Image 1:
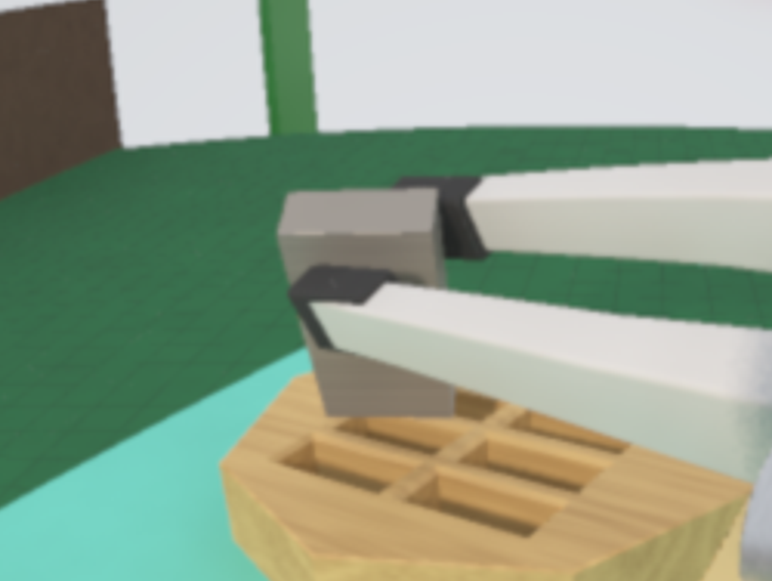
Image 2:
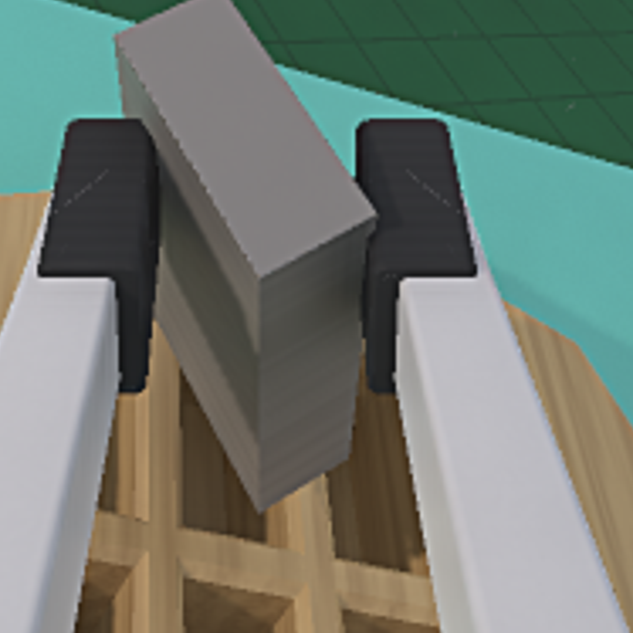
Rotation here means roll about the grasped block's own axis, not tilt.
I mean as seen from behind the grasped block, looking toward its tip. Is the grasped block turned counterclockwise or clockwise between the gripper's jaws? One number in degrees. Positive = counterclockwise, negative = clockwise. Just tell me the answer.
+30
